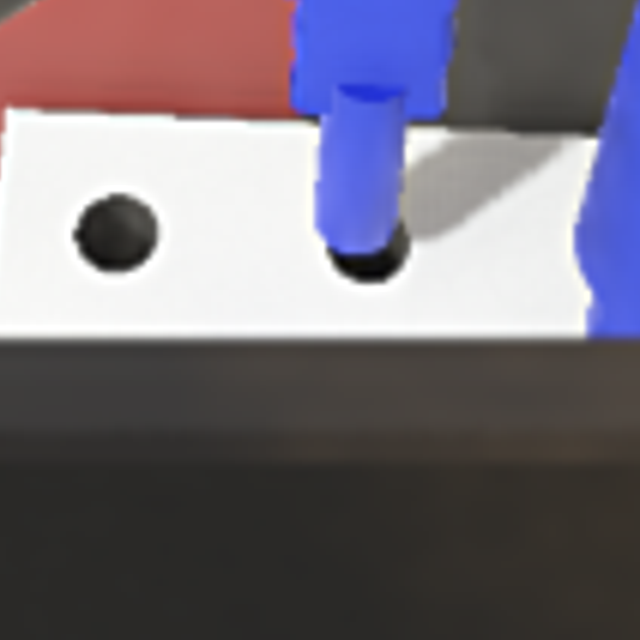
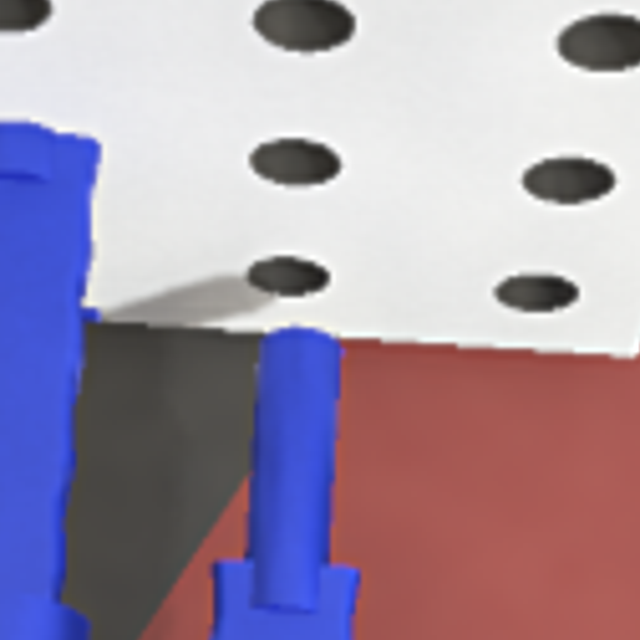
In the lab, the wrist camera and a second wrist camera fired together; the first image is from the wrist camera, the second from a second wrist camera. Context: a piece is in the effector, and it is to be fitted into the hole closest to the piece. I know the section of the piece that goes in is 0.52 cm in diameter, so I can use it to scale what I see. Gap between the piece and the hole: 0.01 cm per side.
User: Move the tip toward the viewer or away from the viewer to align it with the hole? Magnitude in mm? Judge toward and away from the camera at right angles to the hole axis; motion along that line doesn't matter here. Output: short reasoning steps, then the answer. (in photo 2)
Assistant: Photo 2: tip at (300, 343), hole at (288, 276)
Photo 1: tip at (354, 216), hole at (367, 244)
Let g be the gap along the axis, d the offset away from photo 2's camera, and s the offset to the right in photo 2
s ≈ 1.1 mm
In photo 2 it looks 4.0 mm out along the axis: 0.89 g + 0.45 d = 4.0
In photo 1 it looks 1.5 mm out along the axis: 0.46 g + 0.89 d - 0.08 s = 1.5
Solving: g = 4.9 mm, d = -0.7 mm
=> away, 0.7 mm

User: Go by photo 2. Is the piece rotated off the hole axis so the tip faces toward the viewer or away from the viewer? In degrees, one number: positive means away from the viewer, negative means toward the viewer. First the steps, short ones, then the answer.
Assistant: Tip at (300, 343)
10 mm back along its center line: (290, 496)
If it were straight, that would be at (290, 496)
The difference has a component of 0.0 px toward the viewer
At about 6.17 px/mm, that's 0.0 / 6.17 = 0.0 mm
Its rear end leans asin(0.0 / 10) = 0° that way
=> 0
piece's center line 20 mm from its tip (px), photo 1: (372, 42)
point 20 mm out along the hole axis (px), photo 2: (268, 580)
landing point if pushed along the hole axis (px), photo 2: (305, 272)
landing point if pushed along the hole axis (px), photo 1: (350, 254)

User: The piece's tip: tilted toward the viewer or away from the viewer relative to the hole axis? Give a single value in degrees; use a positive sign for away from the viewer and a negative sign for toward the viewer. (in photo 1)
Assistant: 0
